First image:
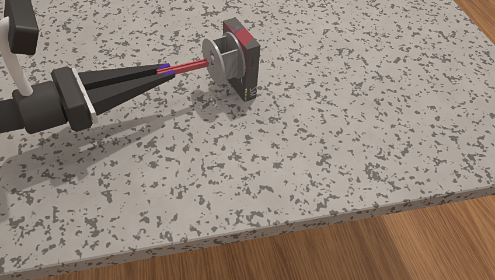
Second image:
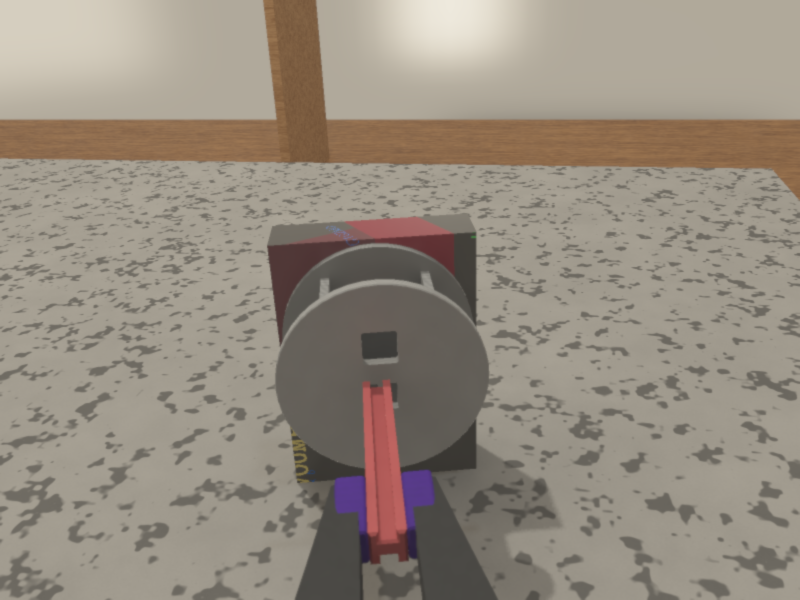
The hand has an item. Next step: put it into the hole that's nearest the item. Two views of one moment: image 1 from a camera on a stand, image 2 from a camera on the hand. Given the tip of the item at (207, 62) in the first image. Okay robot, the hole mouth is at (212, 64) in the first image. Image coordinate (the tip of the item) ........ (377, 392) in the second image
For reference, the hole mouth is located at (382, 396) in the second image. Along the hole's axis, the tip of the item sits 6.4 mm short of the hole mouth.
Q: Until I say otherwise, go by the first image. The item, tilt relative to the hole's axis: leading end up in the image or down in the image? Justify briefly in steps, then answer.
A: Leading end at (207, 62)
50 mm back along its center line: (176, 69)
If it were straight, that would be at (176, 72)
The difference has a component of 2.3 px up in the image
At about 0.7 px/mm, that's 2.3 / 0.7 = 3.3 mm
Its tail end leans asin(3.3 / 50) = 4° that way, so its leading end points down in the image
So: Down

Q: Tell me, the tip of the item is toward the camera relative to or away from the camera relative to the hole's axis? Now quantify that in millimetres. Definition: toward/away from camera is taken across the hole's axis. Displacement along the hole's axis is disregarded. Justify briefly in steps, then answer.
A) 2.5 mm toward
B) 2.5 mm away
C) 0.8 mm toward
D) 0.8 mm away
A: The first image: leading end at (207, 62), hole at (212, 64)
The second image: leading end at (377, 392), hole at (382, 396)
Let g be the gap along the axis, d the offset away from the first image's camera, and s the offset downward in the first image
s ≈ -5.6 mm
In the first image it looks 5.2 mm out along the axis: 0.95 g + 0.32 d = 5.2
In the second image it looks -1.8 mm across the axis (right is positive): -0.75 d + 0.66 s = -1.8
Solving: g = 6.3 mm, d = -2.5 mm
So: A

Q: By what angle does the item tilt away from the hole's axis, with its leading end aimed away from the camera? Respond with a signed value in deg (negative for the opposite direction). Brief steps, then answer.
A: If it were straight, the item would be seen about 72° from end-on
It's seen about 68° from end-on
Its tail end leans 72 - 68 = 4° toward the camera, so its leading end points away from the camera
So: 4
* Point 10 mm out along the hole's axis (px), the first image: (206, 66)
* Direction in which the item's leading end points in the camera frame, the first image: [0.87, -0.29, 0.40]
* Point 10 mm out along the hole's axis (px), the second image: (384, 413)
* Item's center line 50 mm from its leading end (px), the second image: (383, 478)
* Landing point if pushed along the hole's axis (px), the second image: (376, 382)
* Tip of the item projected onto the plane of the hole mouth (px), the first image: (211, 61)
